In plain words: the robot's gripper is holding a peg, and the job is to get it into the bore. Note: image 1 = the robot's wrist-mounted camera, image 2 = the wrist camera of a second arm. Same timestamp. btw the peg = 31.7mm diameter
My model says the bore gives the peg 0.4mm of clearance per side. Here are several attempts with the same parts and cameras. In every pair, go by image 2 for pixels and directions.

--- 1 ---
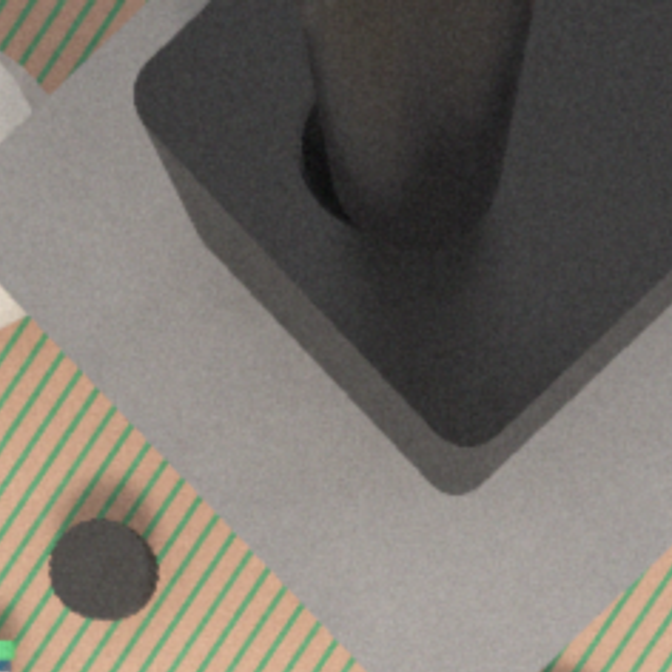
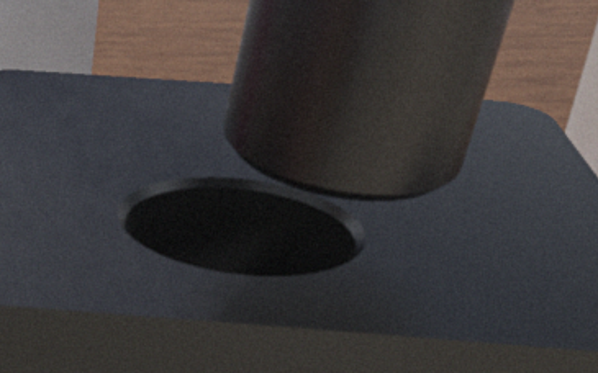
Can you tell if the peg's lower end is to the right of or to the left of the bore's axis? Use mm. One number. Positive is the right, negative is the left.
11.2

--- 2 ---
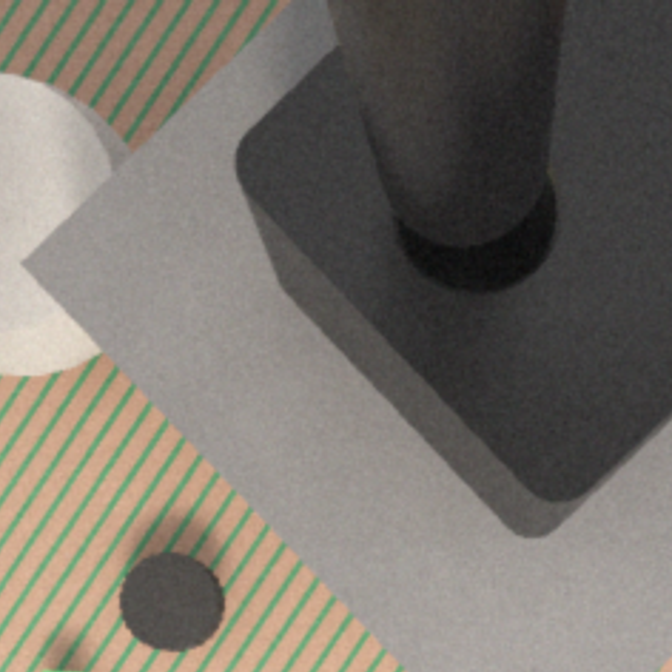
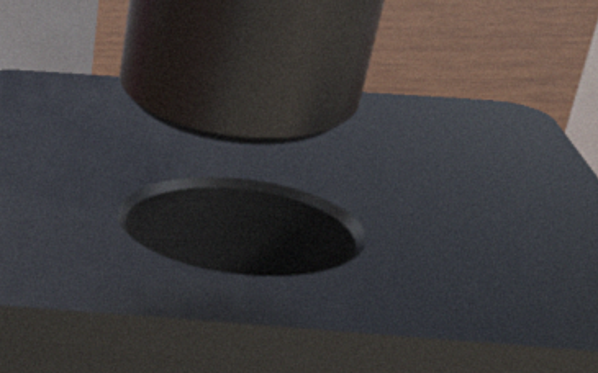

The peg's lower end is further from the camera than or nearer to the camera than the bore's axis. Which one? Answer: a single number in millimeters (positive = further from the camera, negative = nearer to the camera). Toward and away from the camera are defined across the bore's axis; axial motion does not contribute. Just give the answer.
-1.6

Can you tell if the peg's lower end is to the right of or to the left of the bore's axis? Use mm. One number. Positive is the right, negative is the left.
-3.3

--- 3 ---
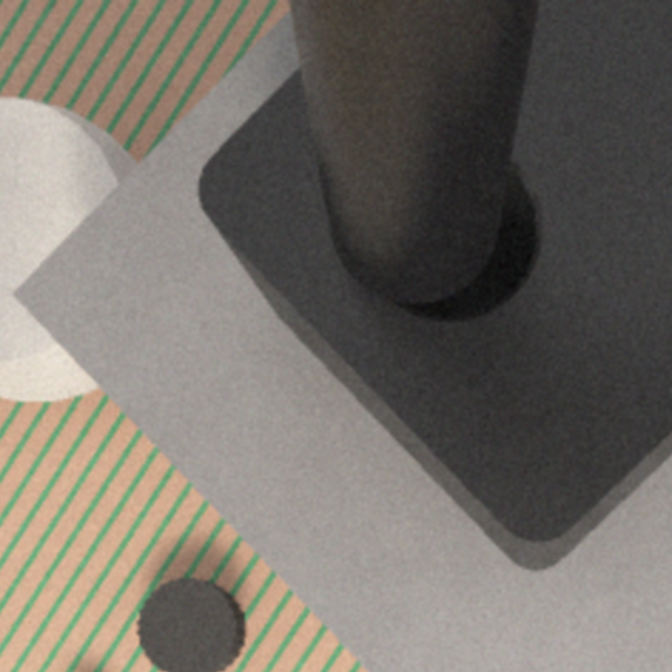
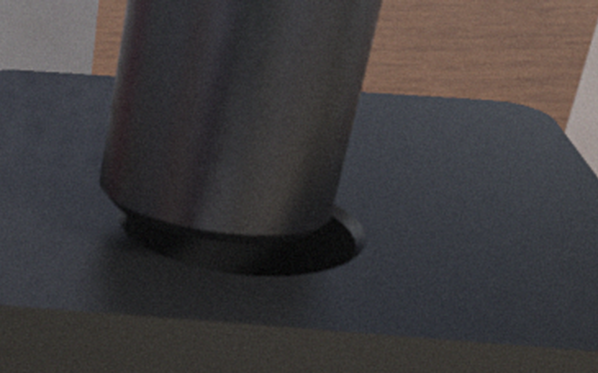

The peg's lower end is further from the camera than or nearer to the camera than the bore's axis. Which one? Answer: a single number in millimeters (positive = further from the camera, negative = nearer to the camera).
-5.3

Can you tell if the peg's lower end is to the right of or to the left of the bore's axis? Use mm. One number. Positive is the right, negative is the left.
-4.2

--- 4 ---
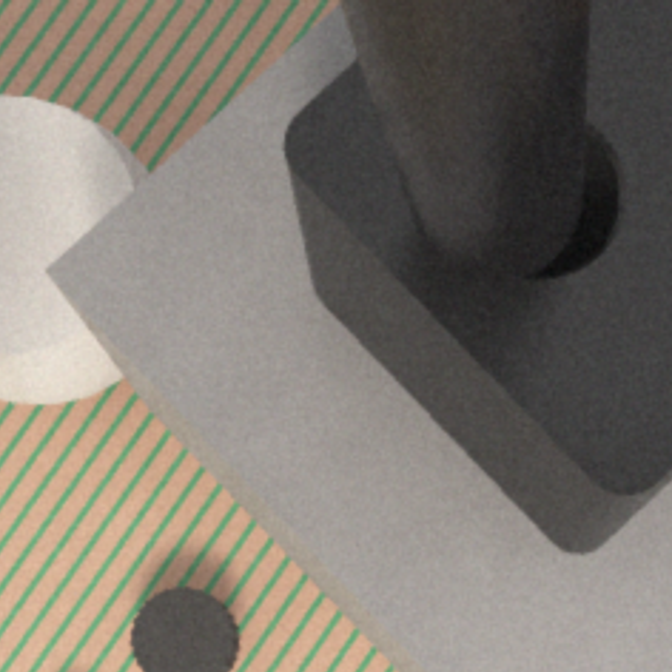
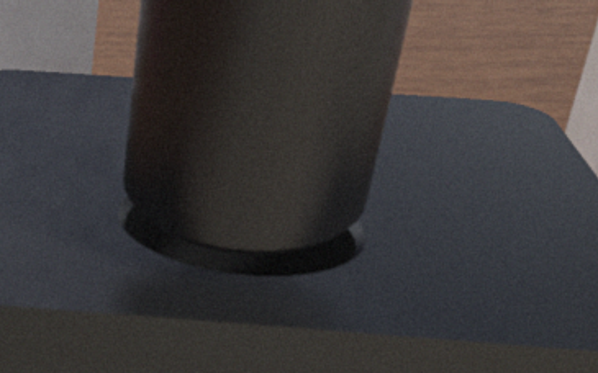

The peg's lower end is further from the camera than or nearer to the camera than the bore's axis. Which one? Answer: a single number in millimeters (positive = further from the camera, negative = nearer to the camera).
-10.0

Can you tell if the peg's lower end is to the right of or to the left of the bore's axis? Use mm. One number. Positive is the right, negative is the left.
-0.4

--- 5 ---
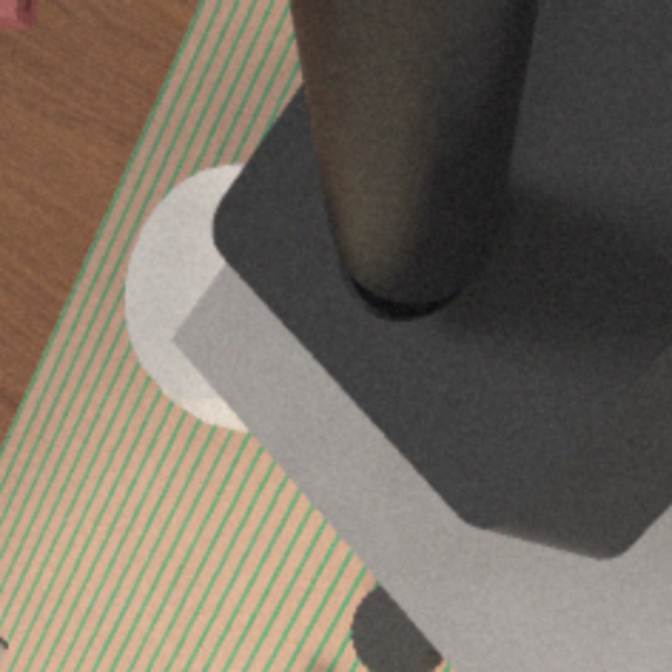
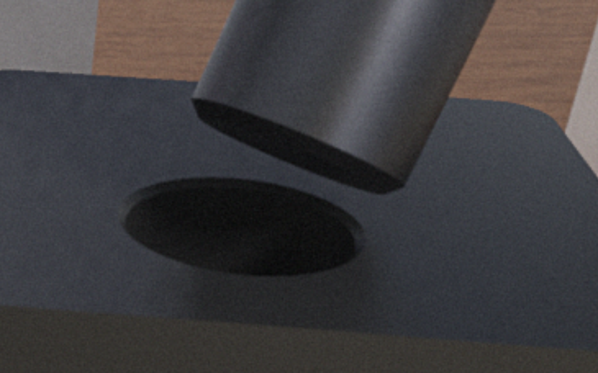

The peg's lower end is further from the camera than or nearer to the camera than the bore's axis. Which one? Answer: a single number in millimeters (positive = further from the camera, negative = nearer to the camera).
3.4

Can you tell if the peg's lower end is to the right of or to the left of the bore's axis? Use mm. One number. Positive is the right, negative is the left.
5.2

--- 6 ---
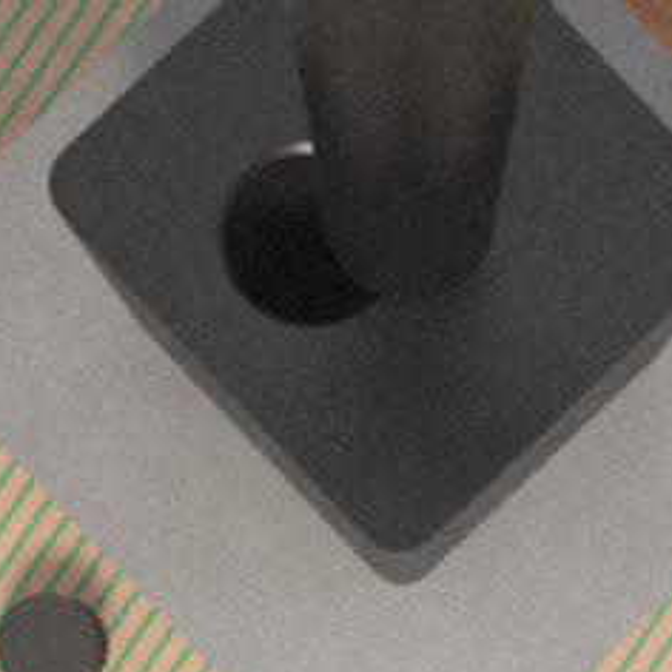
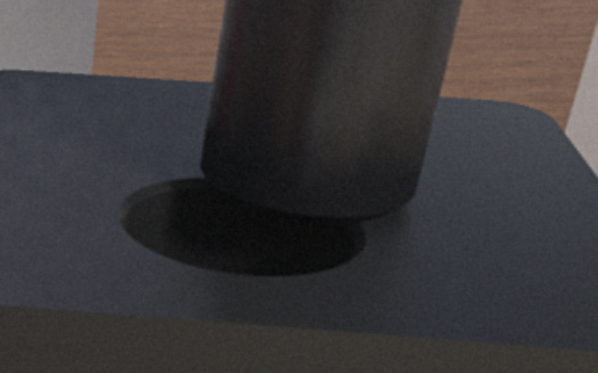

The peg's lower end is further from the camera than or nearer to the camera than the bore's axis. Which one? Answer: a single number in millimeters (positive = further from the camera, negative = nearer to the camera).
17.0

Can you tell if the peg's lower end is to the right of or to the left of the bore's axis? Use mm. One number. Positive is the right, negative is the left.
8.0
